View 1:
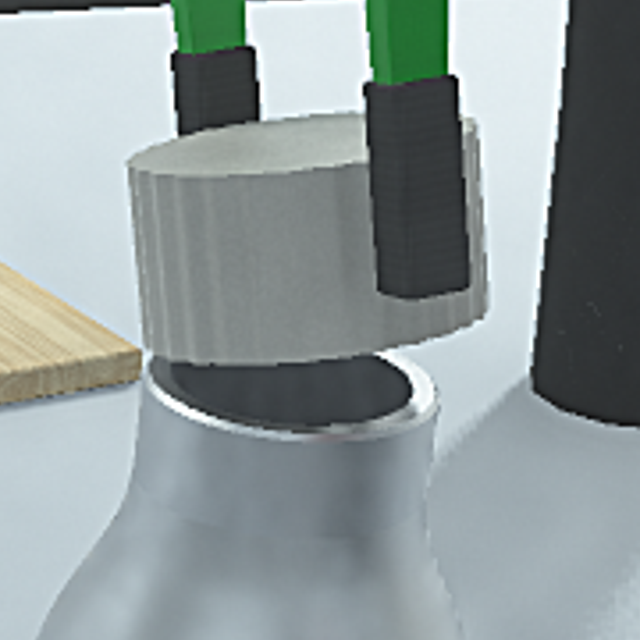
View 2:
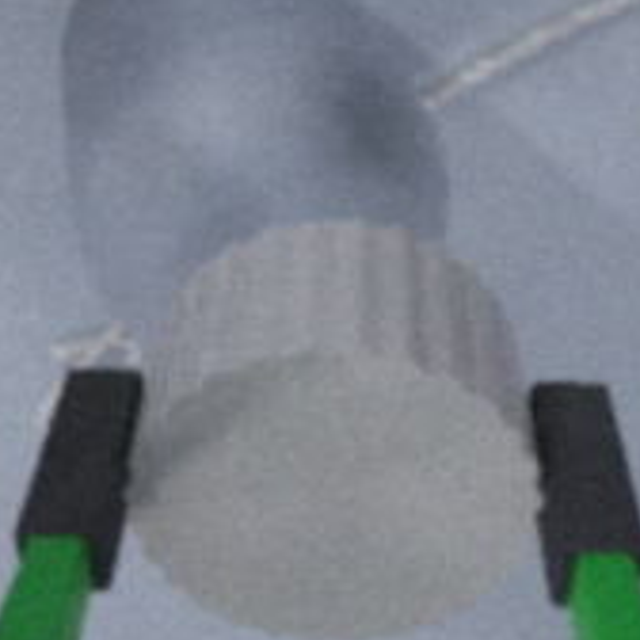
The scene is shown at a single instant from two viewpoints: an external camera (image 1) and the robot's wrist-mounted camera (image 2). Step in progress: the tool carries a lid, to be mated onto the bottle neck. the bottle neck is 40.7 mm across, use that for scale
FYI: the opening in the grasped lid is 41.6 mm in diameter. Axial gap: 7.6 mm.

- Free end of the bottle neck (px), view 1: (291, 378)
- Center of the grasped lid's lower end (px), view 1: (314, 325)
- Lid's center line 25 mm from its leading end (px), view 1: (300, 142)
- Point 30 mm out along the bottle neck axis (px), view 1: (318, 169)
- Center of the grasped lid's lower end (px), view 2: (337, 374)
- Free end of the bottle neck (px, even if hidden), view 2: (323, 359)
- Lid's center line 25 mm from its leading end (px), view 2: (332, 513)
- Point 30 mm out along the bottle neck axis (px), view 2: (377, 497)
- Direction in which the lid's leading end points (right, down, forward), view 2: [0.03, -0.63, 0.77]
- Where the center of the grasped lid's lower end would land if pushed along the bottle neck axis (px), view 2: (324, 343)
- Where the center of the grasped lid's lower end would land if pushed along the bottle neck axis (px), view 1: (308, 377)
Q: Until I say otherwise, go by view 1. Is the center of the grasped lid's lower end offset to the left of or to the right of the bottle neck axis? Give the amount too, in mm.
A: Right, 2.2 mm
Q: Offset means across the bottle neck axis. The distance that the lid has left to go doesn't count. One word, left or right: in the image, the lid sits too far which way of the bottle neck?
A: right
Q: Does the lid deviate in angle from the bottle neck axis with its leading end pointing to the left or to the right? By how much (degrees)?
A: Right, 11 degrees
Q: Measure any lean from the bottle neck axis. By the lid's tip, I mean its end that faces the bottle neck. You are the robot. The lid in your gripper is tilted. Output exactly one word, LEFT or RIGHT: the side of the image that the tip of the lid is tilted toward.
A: RIGHT
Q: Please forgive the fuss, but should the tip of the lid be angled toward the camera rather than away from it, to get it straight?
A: No
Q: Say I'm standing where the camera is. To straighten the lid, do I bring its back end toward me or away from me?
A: Toward
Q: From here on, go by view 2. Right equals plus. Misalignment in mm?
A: 1.0 mm
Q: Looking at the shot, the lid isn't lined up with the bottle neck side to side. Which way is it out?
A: Right
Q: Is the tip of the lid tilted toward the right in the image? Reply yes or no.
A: yes
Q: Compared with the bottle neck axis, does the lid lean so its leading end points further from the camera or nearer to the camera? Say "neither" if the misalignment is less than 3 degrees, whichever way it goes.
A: neither
